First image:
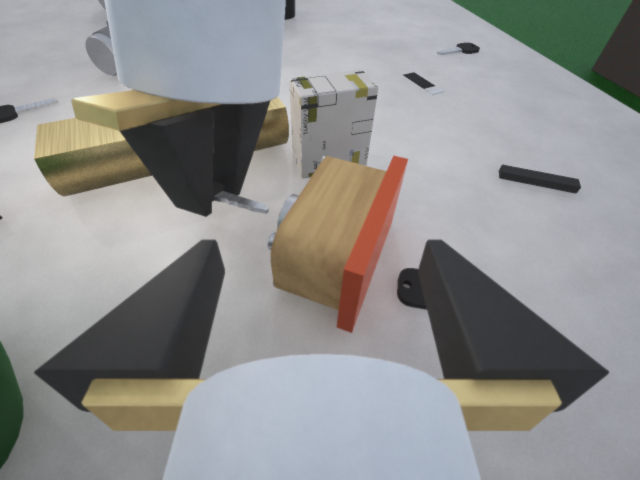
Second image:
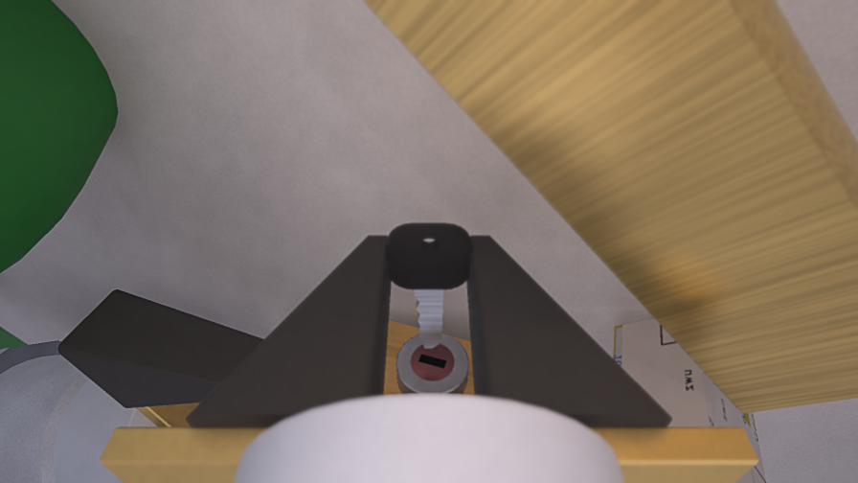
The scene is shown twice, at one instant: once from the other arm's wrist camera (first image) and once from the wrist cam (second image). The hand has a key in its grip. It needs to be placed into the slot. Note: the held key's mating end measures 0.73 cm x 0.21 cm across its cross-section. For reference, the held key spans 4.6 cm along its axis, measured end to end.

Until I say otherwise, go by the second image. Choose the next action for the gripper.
Roll the key 17.3 degrees clockwise, as seen from its rear end. Shift the key 1.2 mm right and 0.7 mm farther from the camera. Then guide it straight in.
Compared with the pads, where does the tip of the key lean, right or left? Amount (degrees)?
0.3 degrees left
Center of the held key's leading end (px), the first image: (267,211)
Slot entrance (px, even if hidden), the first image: (287,216)
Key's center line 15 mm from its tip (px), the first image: (238,202)
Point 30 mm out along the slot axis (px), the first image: (229,199)
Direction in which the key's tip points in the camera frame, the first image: [0.93, 0.30, -0.22]
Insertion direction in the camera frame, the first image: [0.93, 0.29, -0.22]
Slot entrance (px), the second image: (432,361)
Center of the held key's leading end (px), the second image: (428,345)
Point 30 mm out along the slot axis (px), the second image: (433,297)
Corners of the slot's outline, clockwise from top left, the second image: (421,353), (446,360), (444,368), (418,361)
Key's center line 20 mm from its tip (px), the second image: (428,301)
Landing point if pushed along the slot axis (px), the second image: (428,363)
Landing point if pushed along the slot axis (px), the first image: (286,216)
